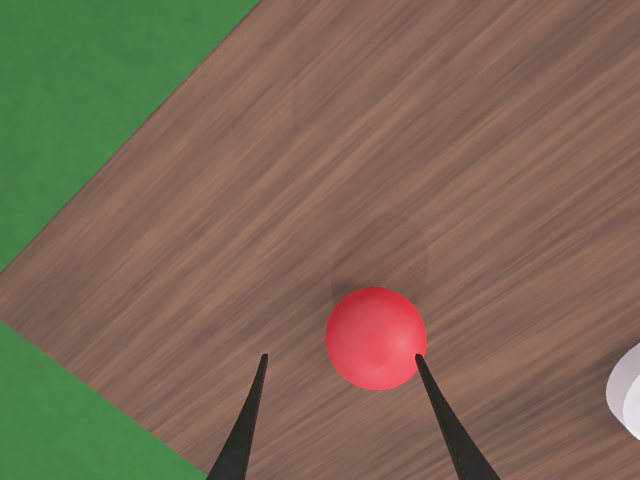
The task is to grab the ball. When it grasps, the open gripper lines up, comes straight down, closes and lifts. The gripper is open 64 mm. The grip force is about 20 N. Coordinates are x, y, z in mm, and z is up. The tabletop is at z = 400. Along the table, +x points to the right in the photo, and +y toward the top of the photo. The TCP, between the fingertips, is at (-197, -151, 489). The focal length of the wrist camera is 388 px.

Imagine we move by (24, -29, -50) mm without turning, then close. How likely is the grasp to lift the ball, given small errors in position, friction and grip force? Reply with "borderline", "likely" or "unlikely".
borderline

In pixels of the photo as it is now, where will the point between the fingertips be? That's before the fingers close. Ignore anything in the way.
(376, 345)
